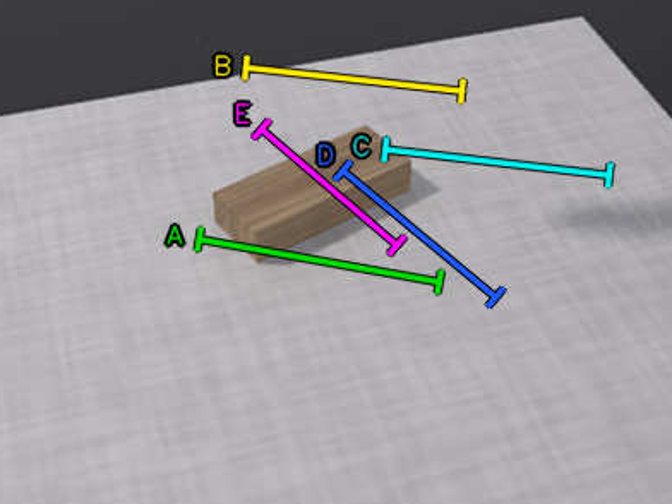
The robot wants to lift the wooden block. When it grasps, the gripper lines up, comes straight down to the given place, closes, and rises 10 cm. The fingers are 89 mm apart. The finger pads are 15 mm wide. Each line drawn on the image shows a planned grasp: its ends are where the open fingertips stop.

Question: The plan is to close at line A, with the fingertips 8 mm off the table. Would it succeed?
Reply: No.
